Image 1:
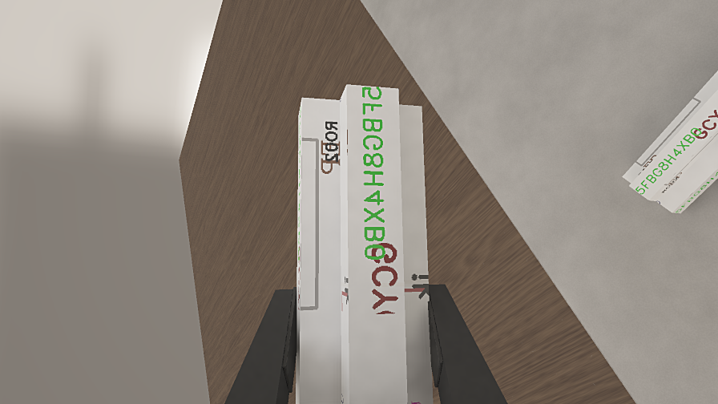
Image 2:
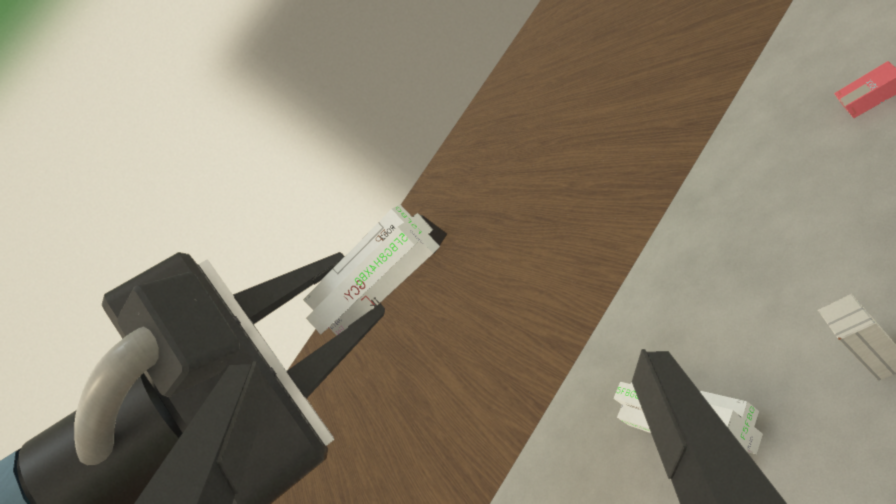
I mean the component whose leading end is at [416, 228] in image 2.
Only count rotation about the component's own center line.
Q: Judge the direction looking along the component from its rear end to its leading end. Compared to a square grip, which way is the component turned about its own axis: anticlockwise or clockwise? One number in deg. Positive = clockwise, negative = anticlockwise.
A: +12
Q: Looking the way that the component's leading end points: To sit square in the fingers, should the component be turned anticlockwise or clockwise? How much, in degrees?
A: Anticlockwise, 12 degrees
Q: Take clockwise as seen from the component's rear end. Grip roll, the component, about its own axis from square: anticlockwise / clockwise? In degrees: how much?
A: Clockwise, 12 degrees
